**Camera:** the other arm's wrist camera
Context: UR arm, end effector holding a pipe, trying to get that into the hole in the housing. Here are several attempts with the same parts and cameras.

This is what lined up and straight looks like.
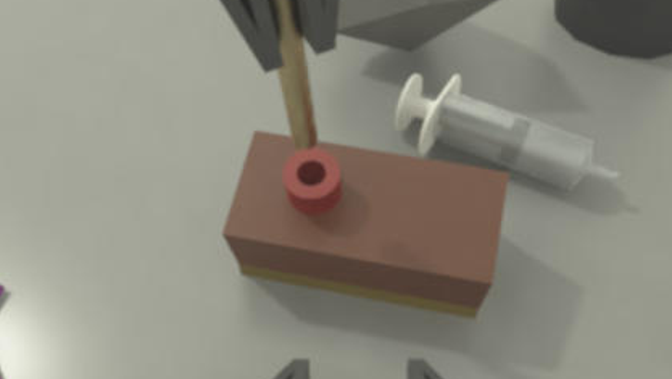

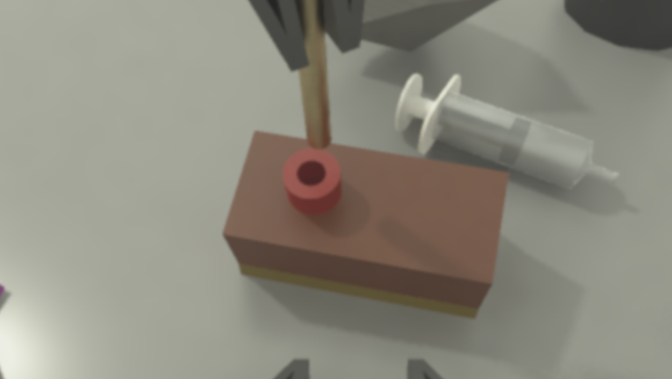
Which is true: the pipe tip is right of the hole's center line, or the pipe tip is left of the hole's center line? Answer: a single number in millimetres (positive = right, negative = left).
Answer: 4.1

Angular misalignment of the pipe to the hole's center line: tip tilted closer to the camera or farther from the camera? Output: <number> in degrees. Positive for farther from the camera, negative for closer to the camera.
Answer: -2

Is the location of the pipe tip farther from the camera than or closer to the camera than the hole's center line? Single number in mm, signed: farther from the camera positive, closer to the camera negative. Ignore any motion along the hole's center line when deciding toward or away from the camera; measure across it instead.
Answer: 3.2

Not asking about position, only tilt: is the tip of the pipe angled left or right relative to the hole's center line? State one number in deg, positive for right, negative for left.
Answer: -2
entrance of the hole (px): (311, 173)

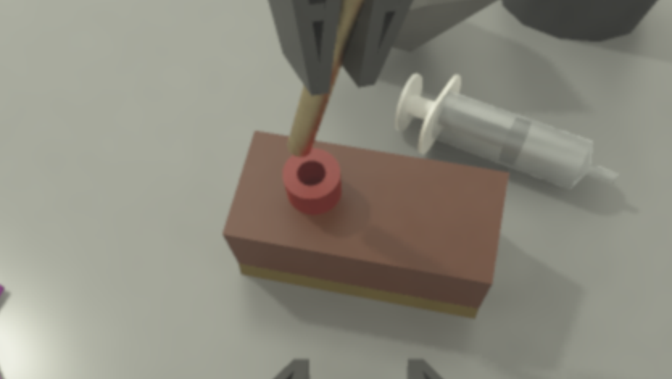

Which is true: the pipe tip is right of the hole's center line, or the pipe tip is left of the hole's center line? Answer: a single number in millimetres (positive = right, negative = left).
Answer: -2.0

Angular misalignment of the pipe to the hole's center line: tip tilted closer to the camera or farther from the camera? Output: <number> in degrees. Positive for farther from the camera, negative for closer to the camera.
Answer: 6

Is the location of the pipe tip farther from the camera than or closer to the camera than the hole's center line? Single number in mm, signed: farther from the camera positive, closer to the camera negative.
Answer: 2.0

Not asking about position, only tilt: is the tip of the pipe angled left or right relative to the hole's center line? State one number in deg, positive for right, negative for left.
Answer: -16
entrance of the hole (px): (311, 173)
